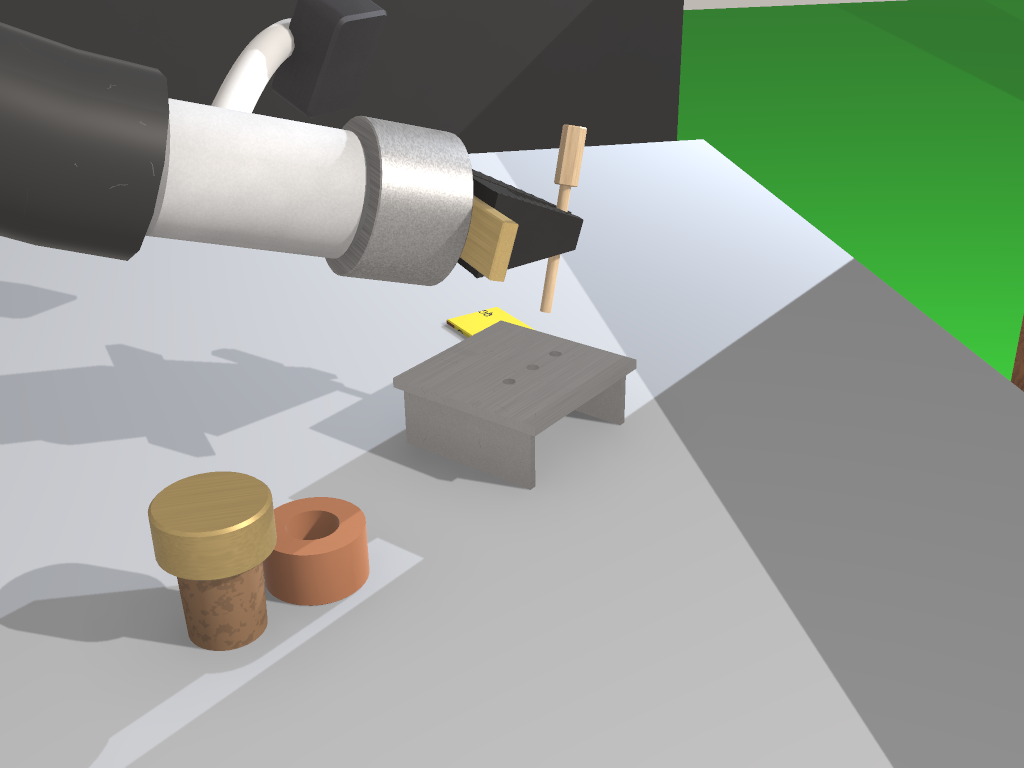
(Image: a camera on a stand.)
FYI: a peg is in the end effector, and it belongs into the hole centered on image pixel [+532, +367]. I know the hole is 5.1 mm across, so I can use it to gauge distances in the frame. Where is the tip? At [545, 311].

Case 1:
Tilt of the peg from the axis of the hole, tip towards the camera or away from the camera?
Towards
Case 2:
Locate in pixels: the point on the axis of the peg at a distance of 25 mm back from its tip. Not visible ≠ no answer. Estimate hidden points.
[555, 247]
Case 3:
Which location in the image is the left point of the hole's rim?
[526, 367]
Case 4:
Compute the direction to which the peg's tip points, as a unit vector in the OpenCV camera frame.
[-0.15, 0.97, 0.20]
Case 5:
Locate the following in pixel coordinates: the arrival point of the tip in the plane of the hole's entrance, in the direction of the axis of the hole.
[545, 364]
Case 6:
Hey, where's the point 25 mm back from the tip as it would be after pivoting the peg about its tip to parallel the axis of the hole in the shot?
[545, 250]
